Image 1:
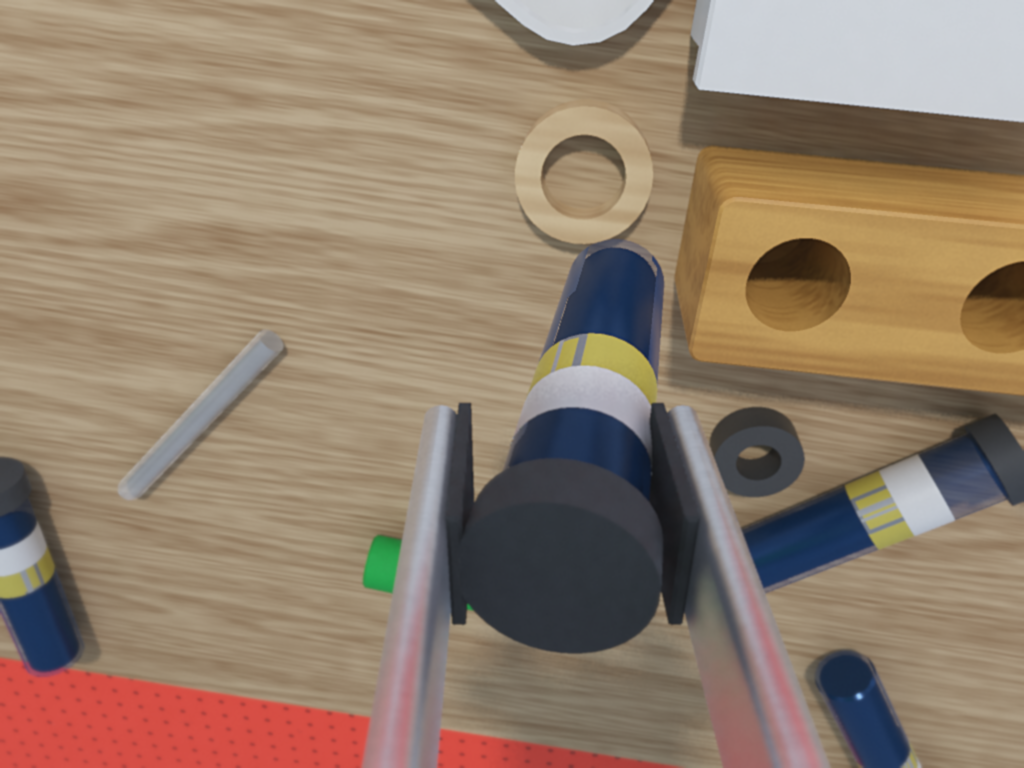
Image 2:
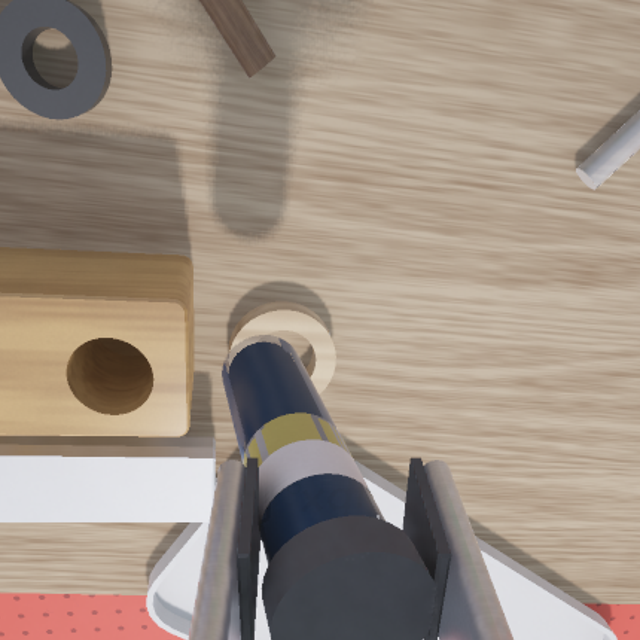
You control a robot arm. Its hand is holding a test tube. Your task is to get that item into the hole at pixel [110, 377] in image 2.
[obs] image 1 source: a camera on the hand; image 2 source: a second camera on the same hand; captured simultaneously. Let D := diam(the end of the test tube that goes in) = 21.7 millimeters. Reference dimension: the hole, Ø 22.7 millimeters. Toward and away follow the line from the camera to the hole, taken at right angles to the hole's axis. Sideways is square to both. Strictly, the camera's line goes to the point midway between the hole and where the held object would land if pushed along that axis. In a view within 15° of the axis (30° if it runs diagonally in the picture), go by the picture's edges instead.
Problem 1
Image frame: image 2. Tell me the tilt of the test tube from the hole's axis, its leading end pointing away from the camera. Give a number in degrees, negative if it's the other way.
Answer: 1.3
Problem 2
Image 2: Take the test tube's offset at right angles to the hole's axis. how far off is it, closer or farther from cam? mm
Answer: closer, 7.5 mm
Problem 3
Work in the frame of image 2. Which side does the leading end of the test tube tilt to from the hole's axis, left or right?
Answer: Left
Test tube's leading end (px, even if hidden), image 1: (615, 283)
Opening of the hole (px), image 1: (797, 286)
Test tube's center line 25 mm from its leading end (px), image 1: (605, 333)
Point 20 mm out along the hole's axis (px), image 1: (819, 326)
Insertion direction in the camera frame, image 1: [0.09, -0.52, 0.85]
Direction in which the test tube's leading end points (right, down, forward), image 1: [0.19, -0.52, 0.83]
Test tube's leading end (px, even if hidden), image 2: (261, 371)
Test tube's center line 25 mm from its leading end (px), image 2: (277, 413)
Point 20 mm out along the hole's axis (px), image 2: (98, 412)
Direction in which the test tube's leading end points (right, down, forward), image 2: [-0.20, -0.50, 0.84]
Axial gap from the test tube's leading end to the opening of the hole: 1.1 mm
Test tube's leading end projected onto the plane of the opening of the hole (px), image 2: (261, 369)
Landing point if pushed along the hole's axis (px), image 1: (615, 281)
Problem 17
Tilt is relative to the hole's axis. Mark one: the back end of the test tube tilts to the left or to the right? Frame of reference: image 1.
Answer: left
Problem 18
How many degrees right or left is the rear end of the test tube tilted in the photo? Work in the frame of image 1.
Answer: 5.3° left.
